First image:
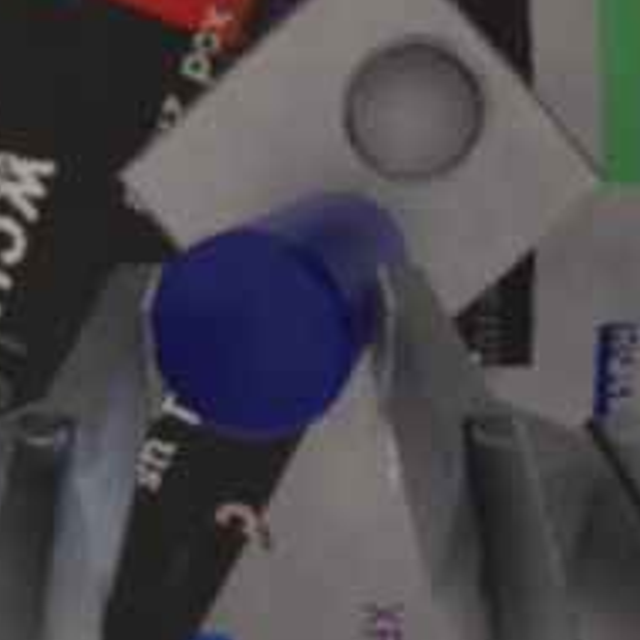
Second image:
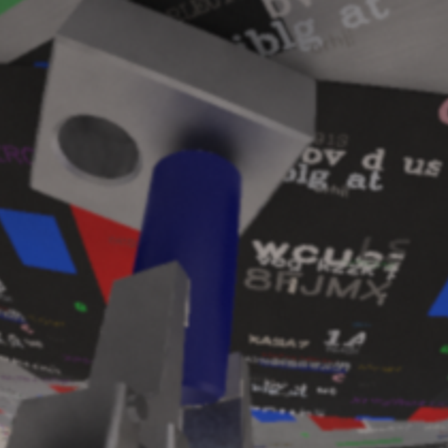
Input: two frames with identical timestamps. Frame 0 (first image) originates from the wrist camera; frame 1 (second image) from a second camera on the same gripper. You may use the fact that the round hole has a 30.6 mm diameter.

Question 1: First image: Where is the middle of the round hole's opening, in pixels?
(418, 109)
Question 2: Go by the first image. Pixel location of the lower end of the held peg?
(341, 258)
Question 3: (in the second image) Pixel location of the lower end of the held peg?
(197, 176)
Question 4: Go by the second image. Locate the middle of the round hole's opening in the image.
(95, 152)
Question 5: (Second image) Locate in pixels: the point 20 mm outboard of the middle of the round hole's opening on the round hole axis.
(76, 194)
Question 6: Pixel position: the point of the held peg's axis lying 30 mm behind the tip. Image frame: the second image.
(186, 256)
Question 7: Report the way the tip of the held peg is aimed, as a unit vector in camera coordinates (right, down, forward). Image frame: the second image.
[0.11, -0.79, 0.60]
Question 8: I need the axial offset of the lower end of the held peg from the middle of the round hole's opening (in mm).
4.9 mm
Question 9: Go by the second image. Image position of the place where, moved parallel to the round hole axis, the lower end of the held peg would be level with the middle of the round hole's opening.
(200, 165)
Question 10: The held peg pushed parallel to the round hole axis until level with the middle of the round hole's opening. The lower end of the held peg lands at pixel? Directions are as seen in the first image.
(341, 254)
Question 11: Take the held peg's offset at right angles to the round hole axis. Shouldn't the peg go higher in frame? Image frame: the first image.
Yes
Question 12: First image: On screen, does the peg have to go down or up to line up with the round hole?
Up
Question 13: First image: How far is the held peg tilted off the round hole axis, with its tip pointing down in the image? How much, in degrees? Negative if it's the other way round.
-1
